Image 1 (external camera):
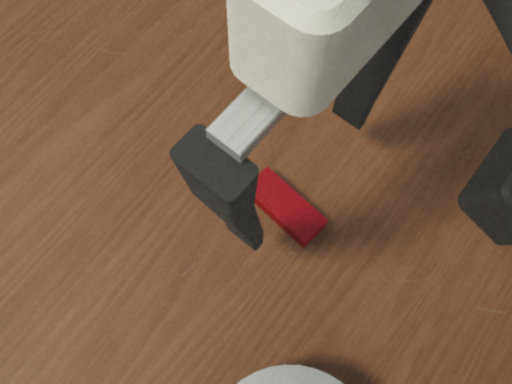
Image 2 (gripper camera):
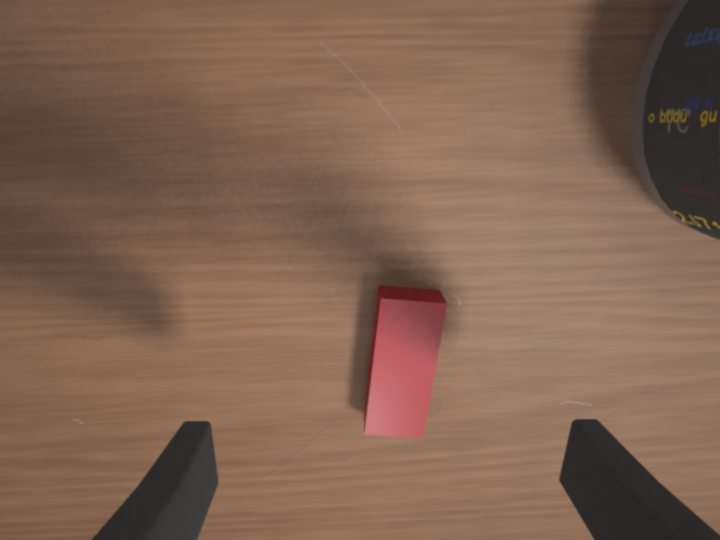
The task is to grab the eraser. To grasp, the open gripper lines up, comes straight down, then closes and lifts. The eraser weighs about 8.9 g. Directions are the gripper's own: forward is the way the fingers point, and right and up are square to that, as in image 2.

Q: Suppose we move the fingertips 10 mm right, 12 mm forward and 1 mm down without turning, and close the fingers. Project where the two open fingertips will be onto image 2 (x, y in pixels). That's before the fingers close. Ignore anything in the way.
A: (267, 421) and (578, 420)

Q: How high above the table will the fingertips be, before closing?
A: 33 mm

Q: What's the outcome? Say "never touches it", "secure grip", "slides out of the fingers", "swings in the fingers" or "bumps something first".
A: never touches it

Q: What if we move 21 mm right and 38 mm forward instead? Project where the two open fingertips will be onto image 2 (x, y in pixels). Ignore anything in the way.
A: (316, 364) and (570, 364)

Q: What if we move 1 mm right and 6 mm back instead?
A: (211, 476) and (584, 473)

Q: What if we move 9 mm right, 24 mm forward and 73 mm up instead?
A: (250, 129) and (605, 133)
